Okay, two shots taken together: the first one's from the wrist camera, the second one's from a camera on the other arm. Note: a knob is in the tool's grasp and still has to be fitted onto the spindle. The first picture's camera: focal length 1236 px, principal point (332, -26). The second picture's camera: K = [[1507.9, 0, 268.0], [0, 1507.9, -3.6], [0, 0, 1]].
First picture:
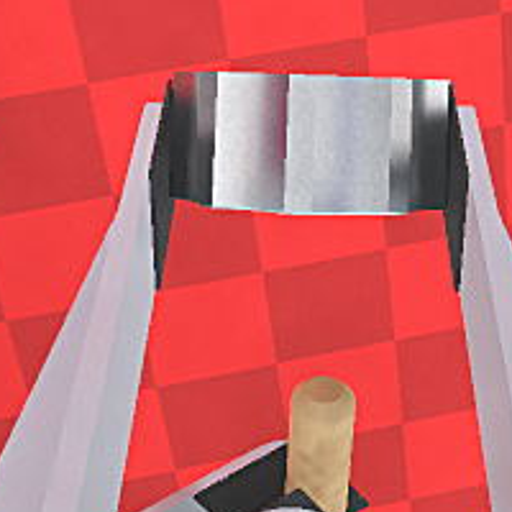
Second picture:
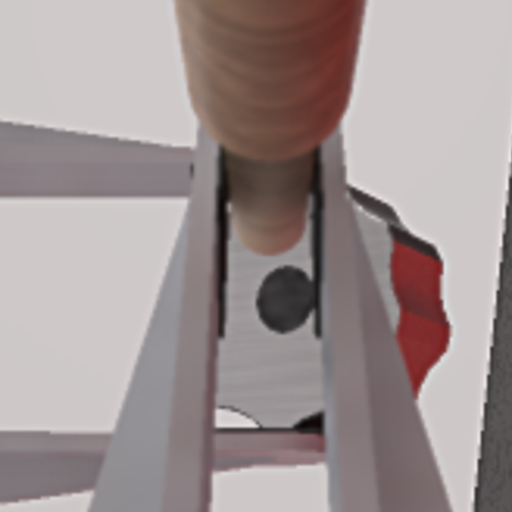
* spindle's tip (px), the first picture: (324, 389)
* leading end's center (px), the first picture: (308, 200)
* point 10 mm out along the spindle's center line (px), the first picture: (328, 332)
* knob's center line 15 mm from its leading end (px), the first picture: (312, 82)
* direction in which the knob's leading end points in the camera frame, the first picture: [-0.04, 1.00, -0.09]
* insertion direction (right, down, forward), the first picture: [-0.06, 0.90, 0.43]
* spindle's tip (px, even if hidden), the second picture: (269, 222)
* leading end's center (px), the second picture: (285, 299)
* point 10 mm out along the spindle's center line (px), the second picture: (269, 240)
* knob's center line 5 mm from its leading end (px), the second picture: (303, 305)
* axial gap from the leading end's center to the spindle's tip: 29 mm
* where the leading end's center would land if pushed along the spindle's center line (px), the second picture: (287, 252)
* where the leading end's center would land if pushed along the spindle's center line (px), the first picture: (297, 377)
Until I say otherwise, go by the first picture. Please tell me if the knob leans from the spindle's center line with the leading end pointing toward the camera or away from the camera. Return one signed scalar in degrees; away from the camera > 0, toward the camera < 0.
-30
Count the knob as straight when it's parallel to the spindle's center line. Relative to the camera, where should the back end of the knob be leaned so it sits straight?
Toward the camera
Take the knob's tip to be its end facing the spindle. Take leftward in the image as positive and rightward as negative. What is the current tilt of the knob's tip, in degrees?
-2°
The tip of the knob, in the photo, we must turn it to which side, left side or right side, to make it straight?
left
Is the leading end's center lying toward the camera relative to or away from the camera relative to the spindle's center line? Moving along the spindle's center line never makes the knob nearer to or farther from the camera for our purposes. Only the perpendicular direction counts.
away
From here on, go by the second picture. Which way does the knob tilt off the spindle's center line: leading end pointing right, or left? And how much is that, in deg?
left, 30°
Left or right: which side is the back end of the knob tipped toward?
Right
